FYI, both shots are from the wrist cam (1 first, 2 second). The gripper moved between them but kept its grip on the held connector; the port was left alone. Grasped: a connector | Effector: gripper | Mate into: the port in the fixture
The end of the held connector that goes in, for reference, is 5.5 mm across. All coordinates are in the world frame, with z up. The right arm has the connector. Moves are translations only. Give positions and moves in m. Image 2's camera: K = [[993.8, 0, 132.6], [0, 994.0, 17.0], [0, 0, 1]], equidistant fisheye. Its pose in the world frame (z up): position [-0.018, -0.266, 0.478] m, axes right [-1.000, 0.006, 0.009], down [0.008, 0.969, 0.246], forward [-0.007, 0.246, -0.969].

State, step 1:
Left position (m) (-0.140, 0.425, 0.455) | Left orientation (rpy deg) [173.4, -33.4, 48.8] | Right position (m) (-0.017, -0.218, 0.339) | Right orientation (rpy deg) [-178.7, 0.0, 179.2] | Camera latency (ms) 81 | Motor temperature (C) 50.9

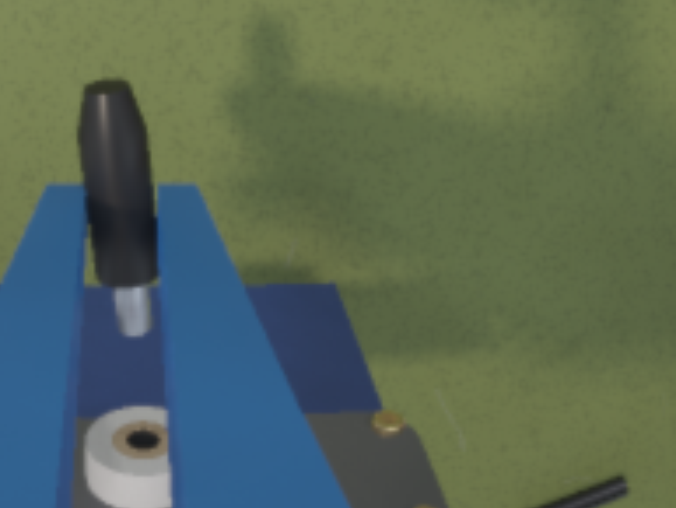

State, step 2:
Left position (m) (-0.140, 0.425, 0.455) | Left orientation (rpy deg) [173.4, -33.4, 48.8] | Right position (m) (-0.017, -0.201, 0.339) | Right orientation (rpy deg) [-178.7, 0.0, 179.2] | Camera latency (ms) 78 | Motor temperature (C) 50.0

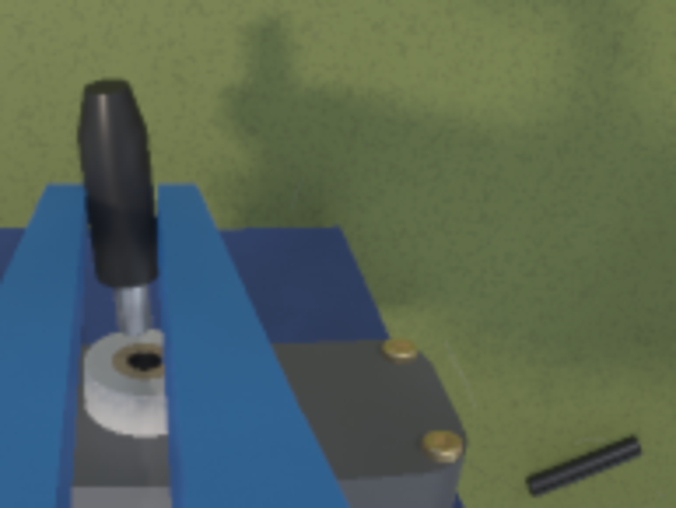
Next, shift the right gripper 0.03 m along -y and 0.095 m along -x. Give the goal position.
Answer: (-0.112, -0.231, 0.339)
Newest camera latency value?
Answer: 78 ms
